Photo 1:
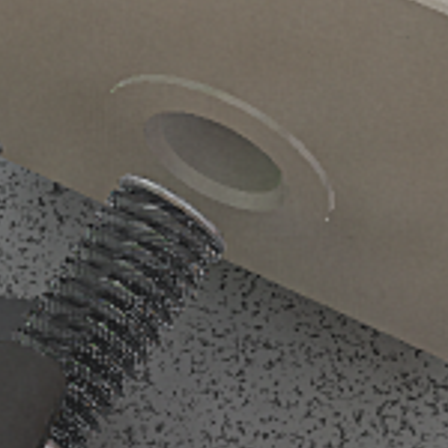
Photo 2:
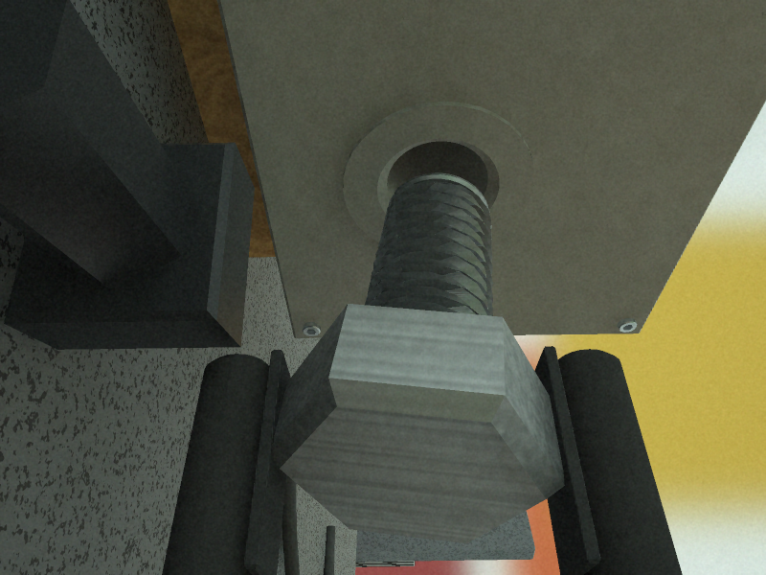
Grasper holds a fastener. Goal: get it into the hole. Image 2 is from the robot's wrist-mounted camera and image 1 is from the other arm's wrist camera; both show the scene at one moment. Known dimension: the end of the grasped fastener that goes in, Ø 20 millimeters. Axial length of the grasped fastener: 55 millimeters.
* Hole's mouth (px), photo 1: [215, 162]
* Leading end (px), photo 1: [175, 211]
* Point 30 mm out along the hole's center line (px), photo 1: [126, 323]
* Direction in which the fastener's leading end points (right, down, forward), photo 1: [0.56, -0.81, 0.16]
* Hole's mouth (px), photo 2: [438, 190]
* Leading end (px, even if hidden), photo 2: [438, 216]
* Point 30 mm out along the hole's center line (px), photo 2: [449, 305]
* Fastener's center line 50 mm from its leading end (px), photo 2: [413, 447]
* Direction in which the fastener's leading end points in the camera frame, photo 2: [0.12, -0.66, 0.74]
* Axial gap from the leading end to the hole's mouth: 9.9 mm
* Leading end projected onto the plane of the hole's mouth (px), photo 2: [435, 182]
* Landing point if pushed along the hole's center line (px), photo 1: [203, 159]

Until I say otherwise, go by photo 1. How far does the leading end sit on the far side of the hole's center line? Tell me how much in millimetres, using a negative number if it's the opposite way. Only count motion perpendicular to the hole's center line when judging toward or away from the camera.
1.1

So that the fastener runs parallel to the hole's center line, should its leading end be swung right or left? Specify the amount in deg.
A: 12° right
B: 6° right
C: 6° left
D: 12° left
C

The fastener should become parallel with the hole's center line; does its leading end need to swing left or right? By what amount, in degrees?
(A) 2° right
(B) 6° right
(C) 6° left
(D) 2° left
C

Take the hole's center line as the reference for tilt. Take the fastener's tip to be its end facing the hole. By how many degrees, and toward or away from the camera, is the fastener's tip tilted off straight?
9 degrees, toward the camera.

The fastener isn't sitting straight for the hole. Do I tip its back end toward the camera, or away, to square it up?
Toward
